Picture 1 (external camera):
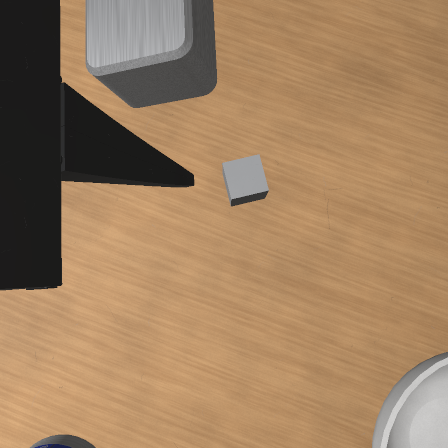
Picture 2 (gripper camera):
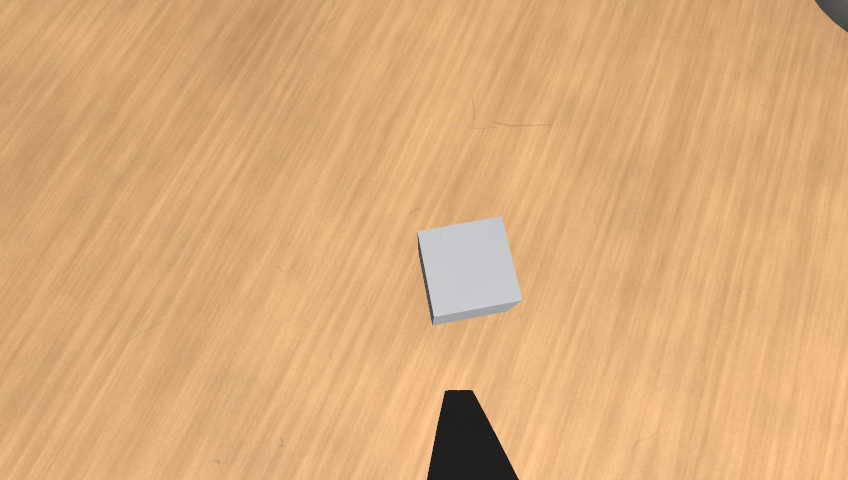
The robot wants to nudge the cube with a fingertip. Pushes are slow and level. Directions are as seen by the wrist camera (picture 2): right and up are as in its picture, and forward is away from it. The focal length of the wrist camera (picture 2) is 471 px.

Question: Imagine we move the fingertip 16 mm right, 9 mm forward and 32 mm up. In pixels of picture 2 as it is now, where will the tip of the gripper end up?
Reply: (507, 287)

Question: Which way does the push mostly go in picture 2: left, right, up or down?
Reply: up

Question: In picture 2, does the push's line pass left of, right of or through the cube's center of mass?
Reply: Right of it

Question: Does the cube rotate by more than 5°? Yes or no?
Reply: Yes

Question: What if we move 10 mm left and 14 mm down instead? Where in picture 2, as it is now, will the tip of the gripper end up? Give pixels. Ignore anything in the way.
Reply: (422, 445)

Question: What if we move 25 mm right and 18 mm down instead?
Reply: (544, 459)
